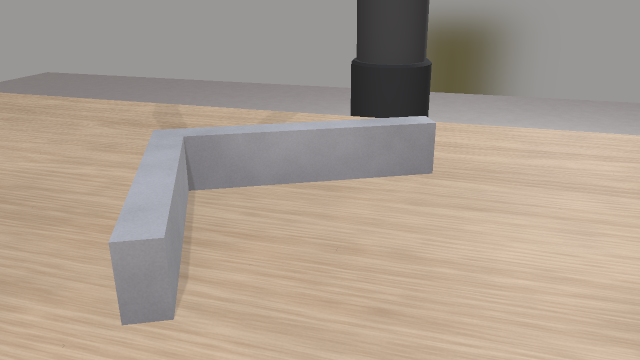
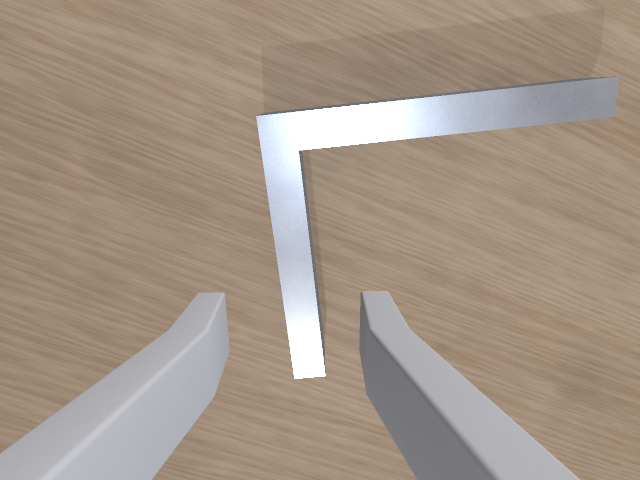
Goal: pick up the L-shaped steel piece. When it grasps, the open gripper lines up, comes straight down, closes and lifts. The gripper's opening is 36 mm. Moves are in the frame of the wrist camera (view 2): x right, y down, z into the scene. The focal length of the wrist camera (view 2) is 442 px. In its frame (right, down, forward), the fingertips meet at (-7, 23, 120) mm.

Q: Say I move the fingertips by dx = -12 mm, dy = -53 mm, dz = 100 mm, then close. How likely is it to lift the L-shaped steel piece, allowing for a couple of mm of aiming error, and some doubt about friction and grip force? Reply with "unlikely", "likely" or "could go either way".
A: likely

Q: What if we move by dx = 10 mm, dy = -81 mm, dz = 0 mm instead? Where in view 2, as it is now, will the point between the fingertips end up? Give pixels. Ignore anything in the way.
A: (330, 25)

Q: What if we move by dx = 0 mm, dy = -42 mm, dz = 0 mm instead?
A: (293, 167)

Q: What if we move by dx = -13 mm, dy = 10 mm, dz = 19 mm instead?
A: (257, 343)

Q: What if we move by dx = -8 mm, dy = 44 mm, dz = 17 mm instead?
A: (271, 454)

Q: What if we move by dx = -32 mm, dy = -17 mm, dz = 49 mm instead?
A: (216, 254)

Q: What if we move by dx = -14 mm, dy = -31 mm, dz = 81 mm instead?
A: (273, 222)
